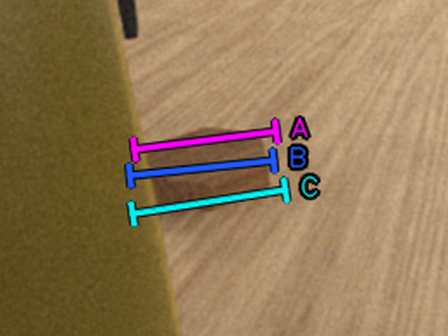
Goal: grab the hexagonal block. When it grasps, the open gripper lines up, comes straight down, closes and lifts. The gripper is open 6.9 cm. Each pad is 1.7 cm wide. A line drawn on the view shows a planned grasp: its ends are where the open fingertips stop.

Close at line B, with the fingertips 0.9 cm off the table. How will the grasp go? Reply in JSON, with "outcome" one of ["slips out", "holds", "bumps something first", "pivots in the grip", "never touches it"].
{"outcome": "holds"}
